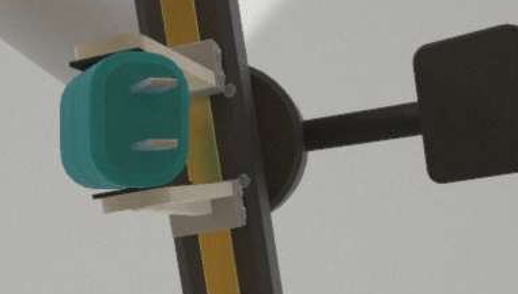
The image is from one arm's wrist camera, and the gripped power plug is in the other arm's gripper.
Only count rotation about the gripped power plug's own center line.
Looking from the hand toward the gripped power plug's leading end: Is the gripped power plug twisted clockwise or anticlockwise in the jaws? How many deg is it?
9.0° anticlockwise
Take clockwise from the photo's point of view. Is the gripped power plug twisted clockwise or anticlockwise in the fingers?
Clockwise
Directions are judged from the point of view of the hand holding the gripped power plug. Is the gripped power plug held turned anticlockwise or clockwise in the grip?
Anticlockwise
